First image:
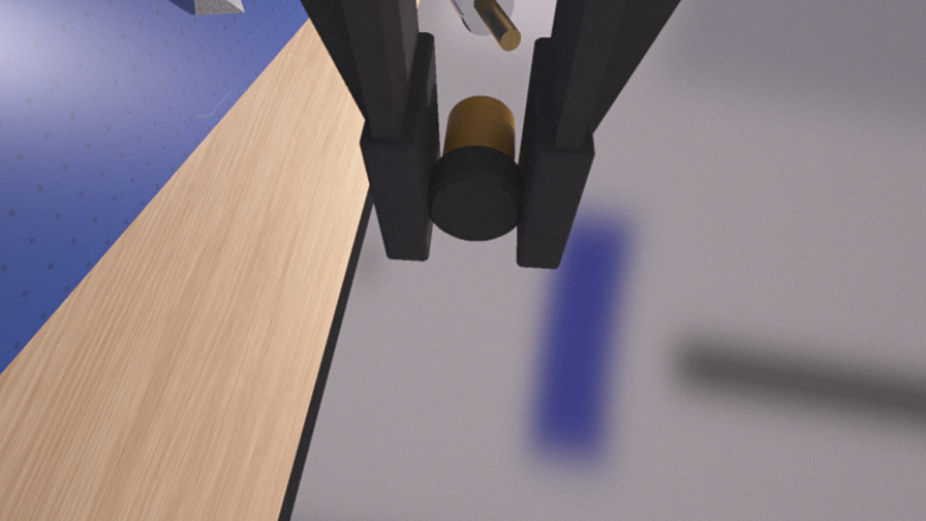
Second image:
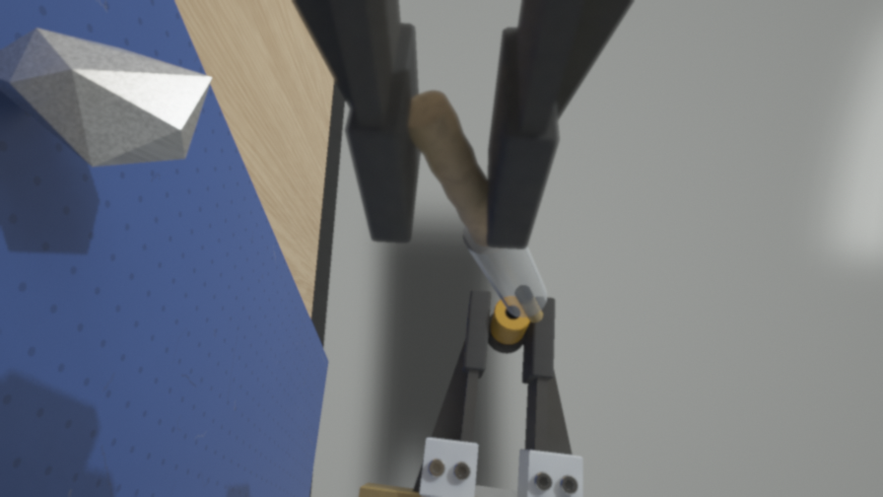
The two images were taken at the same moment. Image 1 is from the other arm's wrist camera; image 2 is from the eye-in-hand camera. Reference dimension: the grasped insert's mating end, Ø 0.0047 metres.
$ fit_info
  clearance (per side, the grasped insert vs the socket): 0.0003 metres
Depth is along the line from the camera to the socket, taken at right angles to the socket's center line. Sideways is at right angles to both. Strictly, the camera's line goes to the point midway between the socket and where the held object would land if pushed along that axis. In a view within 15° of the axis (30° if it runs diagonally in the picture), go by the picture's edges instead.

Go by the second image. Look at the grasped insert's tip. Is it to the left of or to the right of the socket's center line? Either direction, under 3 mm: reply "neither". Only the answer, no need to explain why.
Right
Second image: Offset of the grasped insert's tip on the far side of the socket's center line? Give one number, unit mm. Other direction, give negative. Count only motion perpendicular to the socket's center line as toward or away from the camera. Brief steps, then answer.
The second image: tip at (535, 315), socket at (512, 312)
The first image: tip at (510, 40), socket at (481, 124)
Let g be the gap along the axis, d the offset away from the second image's camera, and s the offset to the right in the second image
s ≈ 7.1 mm
In the second image it looks 1.5 mm out along the axis: 0.39 g + 0.92 d - 0.05 s = 1.5
In the first image it looks 16.8 mm out along the axis: 0.58 g - 0.76 d + 0.28 s = 16.8
Solving: g = 18.1 mm, d = -5.7 mm
So: -5.7
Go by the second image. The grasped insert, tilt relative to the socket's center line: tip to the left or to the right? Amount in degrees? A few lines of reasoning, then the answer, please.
Tip at (535, 315)
50 mm back along its center line: (491, 234)
If it were straight, that would be at (574, 232)
The difference has a component of 76.2 px to the left
At about 4.59 px/mm, that's 76.2 / 4.59 = 16.6 mm
Its rear end leans asin(16.6 / 50) = 19° that way, so its tip points to the right
So: Right, 19°
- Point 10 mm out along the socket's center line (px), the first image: (483, 95)
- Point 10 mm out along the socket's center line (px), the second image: (516, 301)
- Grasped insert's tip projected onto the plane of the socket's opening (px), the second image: (526, 334)
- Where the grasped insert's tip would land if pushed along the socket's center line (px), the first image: (510, 90)
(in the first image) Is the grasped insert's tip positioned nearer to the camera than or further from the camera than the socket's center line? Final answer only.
Nearer
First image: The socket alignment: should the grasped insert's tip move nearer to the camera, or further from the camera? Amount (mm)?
Further, 7.5 mm
